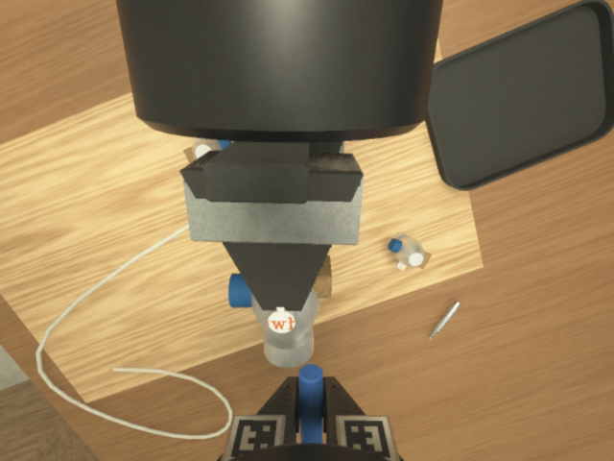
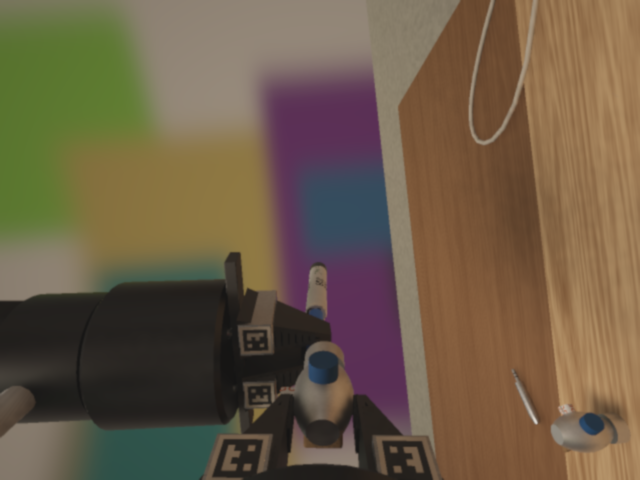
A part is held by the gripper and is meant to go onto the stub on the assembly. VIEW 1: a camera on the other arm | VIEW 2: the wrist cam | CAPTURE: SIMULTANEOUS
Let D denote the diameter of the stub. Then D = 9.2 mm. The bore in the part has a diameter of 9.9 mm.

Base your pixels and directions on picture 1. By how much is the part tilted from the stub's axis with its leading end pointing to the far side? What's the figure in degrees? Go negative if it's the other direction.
1
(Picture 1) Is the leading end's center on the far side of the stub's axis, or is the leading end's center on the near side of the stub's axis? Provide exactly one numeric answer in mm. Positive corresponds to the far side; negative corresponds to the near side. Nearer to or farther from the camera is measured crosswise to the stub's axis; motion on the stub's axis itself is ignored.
6.2
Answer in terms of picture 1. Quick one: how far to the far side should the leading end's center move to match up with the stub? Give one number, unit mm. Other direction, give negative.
-6.2
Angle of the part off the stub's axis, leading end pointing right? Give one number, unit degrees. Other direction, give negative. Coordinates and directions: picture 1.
1
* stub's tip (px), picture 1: [310, 371]
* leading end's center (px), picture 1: [289, 349]
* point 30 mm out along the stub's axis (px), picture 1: [310, 306]
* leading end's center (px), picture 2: [324, 357]
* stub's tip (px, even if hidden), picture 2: [313, 364]
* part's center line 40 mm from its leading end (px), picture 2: [322, 422]
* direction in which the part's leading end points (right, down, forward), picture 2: [0.03, -0.30, 0.95]
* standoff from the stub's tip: 5.6 mm
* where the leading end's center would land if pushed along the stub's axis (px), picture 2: [324, 350]
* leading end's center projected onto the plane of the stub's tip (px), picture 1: [289, 360]
